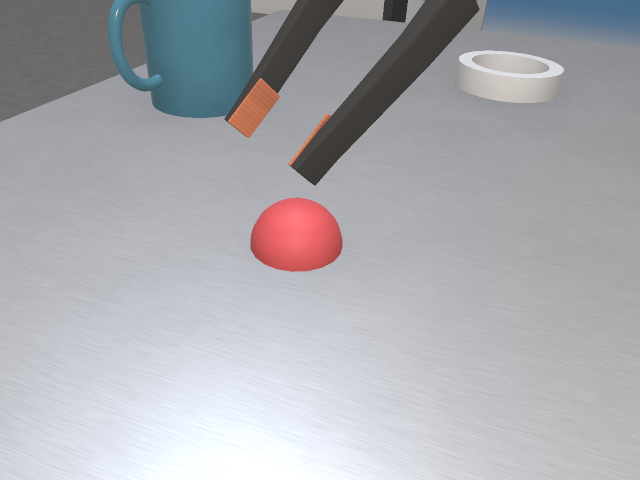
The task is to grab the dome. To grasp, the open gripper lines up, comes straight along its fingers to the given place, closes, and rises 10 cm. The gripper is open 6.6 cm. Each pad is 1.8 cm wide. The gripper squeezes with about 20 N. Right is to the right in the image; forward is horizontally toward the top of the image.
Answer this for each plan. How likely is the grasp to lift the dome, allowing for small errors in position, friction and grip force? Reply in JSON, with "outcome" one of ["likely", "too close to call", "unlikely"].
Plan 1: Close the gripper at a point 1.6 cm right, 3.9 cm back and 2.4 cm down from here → {"outcome": "likely"}
